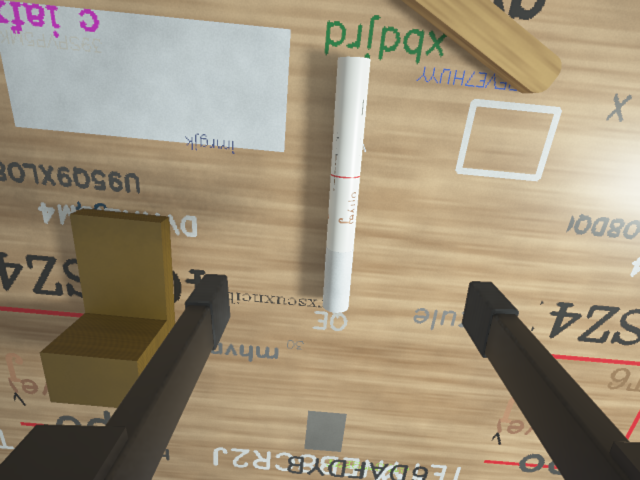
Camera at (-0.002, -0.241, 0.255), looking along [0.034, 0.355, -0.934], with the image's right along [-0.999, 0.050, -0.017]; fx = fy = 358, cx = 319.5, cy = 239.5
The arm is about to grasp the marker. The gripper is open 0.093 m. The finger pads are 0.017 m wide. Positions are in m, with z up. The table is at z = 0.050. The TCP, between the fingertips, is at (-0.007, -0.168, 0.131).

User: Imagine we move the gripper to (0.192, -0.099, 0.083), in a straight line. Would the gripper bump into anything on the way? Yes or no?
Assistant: Yes
